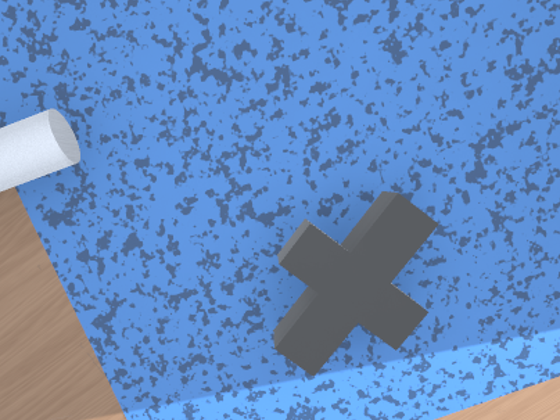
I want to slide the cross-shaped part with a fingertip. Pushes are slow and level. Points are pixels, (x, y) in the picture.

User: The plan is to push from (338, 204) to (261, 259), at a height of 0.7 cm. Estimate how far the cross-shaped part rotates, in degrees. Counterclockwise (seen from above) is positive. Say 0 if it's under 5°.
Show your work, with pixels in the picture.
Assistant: In the picture, it goes mostly left.
The center of mass is at (348, 281).
The push's line passes above the center of mass.
Pushing left, above the center of mass, turns it counterclockwise.
Answer: 38
